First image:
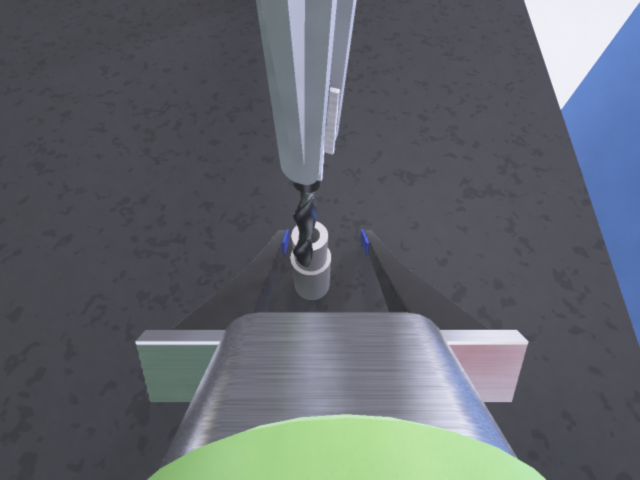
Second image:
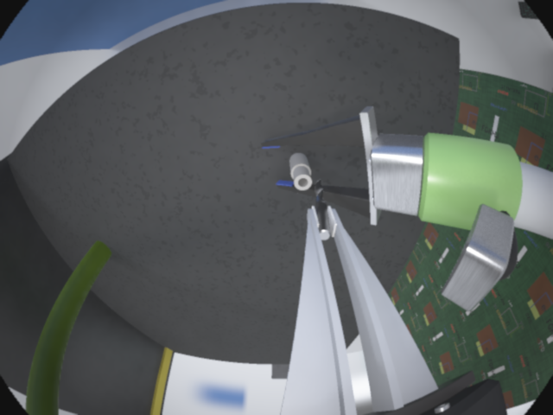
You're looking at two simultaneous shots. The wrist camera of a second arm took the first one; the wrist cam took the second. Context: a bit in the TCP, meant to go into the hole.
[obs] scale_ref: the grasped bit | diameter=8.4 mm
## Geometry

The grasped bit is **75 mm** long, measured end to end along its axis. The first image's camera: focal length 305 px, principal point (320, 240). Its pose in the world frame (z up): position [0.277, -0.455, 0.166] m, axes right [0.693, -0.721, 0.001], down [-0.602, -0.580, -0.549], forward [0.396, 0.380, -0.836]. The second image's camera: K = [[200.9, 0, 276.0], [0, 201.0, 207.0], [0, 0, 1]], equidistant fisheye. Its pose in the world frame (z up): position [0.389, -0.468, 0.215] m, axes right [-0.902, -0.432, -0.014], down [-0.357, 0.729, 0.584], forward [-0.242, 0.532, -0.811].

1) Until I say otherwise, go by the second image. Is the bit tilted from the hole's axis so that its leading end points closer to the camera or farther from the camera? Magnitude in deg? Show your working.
If it were straight, the bit would be seen about 30° from end-on
It's seen about 26° from end-on
Its tail end leans 30 - 26 = 4° closer to the camera, so its leading end points farther from the camera
Final answer: farther, 4 degrees

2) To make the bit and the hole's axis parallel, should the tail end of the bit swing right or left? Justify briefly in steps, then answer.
Leading end at (318, 182)
50 mm back along its center line: (322, 212)
If it were straight, that would be at (329, 215)
The difference has a component of 6.8 px left
At about 1.39 px/mm, that's 6.8 / 1.39 = 4.9 mm
Its tail end leans asin(4.9 / 50) = 6° that way, so its leading end points right
Final answer: right
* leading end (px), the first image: (302, 260)
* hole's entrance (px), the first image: (309, 235)
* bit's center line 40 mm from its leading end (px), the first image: (306, 188)
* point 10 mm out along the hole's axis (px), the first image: (309, 222)
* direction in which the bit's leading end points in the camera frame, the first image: [-0.08, 0.63, 0.78]
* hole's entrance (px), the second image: (303, 182)
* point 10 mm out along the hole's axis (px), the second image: (304, 187)
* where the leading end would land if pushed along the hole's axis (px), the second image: (318, 181)
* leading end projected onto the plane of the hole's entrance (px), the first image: (302, 262)
